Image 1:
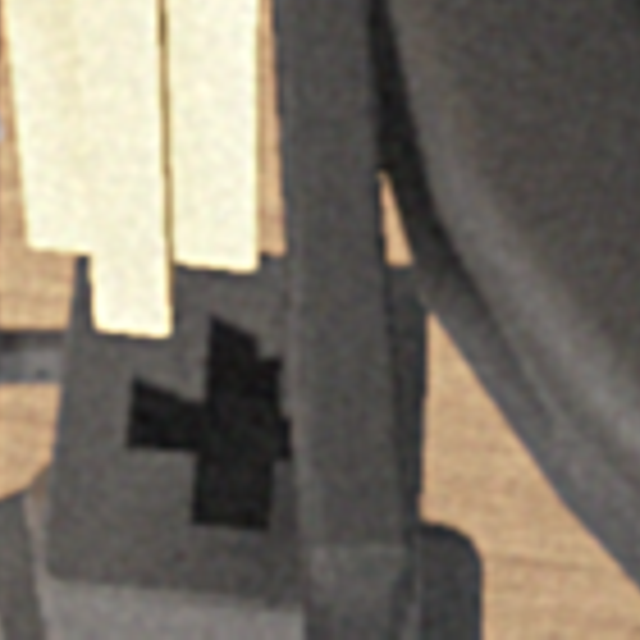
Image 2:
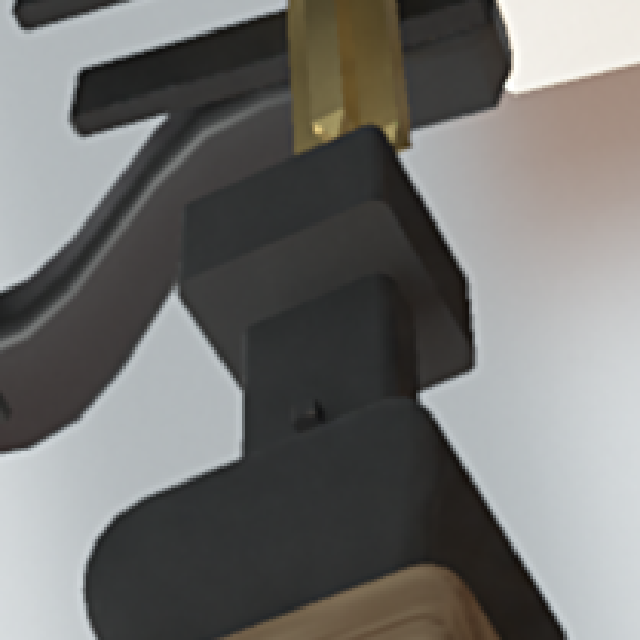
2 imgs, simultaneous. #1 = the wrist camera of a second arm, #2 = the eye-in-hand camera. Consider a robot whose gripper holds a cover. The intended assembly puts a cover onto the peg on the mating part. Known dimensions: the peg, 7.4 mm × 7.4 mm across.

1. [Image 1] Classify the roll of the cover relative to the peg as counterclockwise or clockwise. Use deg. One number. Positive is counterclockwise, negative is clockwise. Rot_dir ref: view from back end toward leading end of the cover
-1
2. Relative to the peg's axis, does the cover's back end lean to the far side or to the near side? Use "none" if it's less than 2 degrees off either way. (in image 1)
none
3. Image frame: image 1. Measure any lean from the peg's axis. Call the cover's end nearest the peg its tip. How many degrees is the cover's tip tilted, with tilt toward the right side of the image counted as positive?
-2°
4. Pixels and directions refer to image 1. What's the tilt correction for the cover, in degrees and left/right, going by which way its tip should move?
2° right
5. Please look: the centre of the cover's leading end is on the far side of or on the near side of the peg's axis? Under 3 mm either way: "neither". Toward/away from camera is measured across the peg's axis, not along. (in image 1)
neither
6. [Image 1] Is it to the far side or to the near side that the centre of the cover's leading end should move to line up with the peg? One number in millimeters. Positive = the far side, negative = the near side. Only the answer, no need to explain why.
1.3
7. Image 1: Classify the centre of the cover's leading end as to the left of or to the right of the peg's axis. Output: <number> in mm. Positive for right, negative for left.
3.1
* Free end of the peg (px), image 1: [146, 240]
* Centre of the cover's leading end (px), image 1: [238, 419]
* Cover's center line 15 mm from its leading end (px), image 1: [250, 582]
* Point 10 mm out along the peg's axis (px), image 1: [151, 365]
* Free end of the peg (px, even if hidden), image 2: [355, 168]
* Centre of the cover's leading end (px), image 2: [327, 246]
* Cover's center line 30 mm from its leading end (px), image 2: [334, 585]
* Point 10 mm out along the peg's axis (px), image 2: [363, 260]
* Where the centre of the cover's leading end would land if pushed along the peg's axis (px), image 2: [319, 136]
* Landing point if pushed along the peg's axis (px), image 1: [238, 274]
